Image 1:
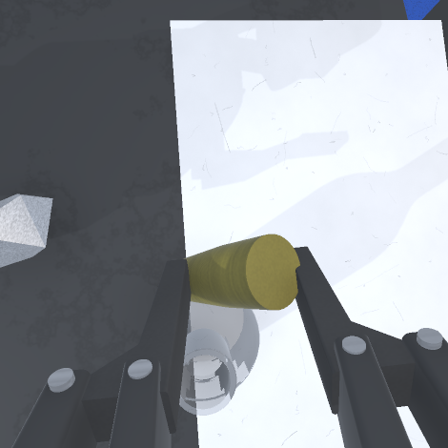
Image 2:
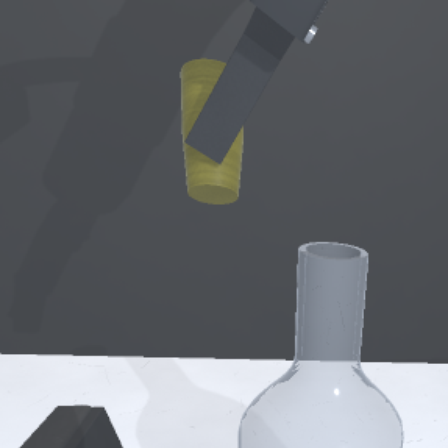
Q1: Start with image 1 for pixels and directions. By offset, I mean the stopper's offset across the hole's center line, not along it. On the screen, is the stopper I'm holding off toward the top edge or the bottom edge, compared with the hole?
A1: top
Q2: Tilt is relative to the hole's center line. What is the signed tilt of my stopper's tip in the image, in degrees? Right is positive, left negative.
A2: -32.5°
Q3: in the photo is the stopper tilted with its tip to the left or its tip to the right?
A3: left
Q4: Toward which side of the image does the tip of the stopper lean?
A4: Left
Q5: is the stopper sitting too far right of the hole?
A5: no
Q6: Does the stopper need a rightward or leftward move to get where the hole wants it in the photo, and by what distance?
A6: Rightward, 4.7 mm
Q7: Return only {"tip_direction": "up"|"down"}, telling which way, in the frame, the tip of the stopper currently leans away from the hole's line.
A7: {"tip_direction": "down"}
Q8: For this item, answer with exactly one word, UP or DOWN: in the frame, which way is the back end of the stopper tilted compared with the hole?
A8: UP
